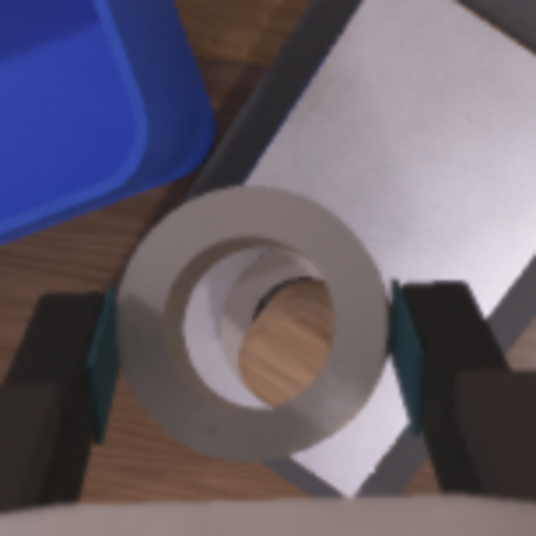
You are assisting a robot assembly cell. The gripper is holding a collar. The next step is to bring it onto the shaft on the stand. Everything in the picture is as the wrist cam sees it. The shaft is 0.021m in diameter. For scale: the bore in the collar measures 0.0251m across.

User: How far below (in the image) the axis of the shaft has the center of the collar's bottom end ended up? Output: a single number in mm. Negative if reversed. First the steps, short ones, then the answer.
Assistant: Leading end at (262, 327), shaft at (288, 362)
Gap along the axis ≈ 47.2 mm
Pushed straight on, it lands at (294, 284)
Its miss has a component of 78.2 px up in the image
Scale that way ≈ 4.95 px/mm
Offset = 78.2 / 4.95 = 15.8 mm
Answer: -15.8
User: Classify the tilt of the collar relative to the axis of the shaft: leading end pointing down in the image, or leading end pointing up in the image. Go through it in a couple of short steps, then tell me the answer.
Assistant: Leading end at (262, 327)
10 mm back along its center line: (251, 324)
If it were straight, that would be at (253, 339)
The difference has a component of 15.1 px up in the image
At about 6.72 px/mm, that's 15.1 / 6.72 = 2.2 mm
Its back end leans asin(2.2 / 10) = 13° that way, so its leading end points down in the image
Answer: Down
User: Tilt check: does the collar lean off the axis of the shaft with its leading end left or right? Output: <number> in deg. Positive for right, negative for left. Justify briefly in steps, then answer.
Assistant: Leading end at (262, 327)
10 mm back along its center line: (251, 324)
If it were straight, that would be at (253, 339)
The difference has a component of 2.9 px left
At about 6.78 px/mm, that's 2.9 / 6.78 = 0.4 mm
Its back end leans asin(0.4 / 10) = 2° that way, so its leading end points right
Answer: 2
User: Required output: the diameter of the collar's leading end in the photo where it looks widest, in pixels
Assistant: 255 px
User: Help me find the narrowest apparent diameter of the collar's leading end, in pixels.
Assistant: 250 px
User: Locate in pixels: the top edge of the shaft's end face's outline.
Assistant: (288, 320)
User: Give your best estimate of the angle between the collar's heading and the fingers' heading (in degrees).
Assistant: 30°
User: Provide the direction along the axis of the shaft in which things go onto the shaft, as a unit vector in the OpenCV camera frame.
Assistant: [0.16, -0.19, 0.97]
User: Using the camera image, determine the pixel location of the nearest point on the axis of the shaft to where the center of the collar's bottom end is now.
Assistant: (255, 425)
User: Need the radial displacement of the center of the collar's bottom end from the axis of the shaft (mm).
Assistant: 15.9 mm
